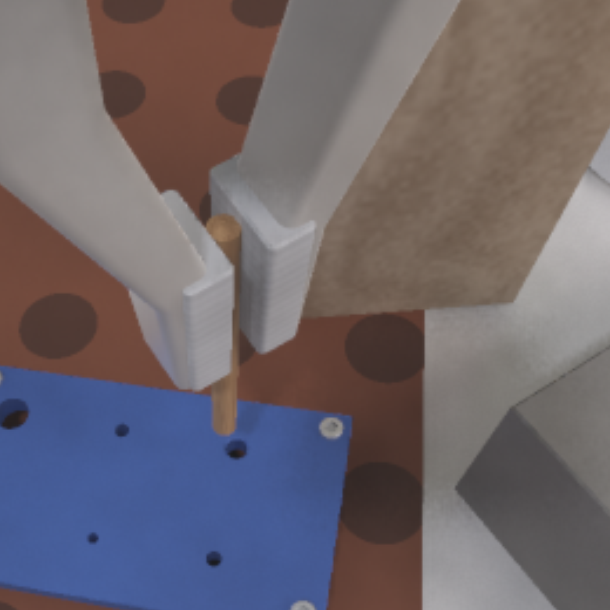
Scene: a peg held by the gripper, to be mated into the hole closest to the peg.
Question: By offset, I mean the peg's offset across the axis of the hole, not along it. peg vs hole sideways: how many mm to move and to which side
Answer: 3 mm, right
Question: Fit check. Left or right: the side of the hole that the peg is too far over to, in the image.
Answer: Left
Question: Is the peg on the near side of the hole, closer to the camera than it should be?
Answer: Yes
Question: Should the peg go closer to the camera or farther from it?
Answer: Farther
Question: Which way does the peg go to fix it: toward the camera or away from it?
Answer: Away from the camera, 5 mm.
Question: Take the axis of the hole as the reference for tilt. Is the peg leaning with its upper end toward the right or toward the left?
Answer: Its upper end is leaning toward the right.
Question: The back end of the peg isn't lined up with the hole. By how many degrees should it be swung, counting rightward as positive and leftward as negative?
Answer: -2°
